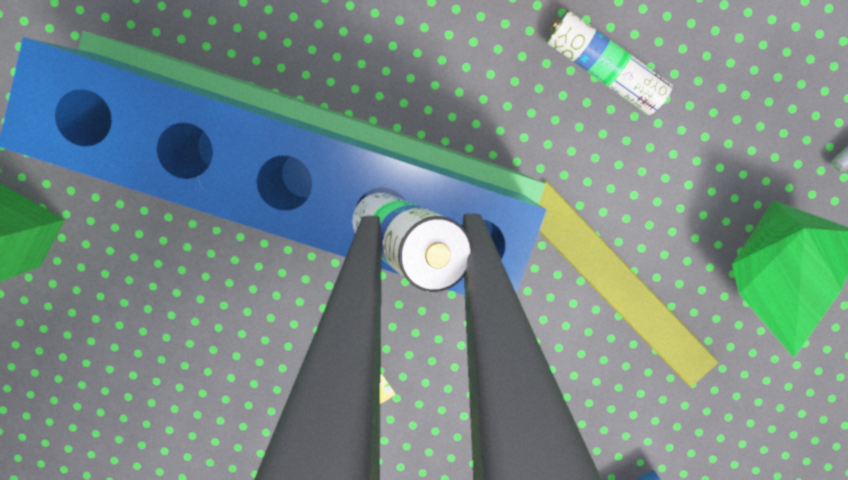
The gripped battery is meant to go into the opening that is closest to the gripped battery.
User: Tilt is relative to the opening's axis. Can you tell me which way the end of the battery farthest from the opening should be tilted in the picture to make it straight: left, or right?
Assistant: Left
